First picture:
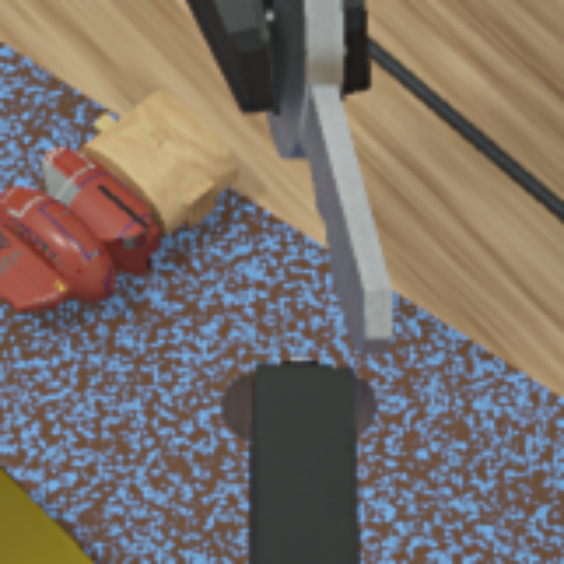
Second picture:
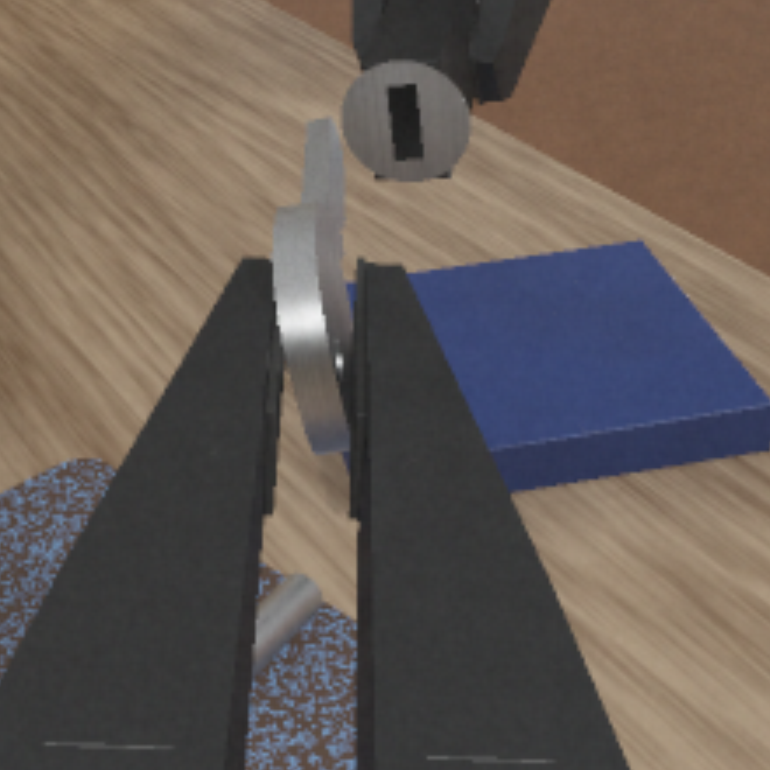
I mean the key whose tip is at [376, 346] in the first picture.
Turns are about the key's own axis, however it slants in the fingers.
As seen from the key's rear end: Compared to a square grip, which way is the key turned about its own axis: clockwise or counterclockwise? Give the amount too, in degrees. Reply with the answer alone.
14° counterclockwise
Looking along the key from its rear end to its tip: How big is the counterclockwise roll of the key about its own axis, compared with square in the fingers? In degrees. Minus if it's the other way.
14
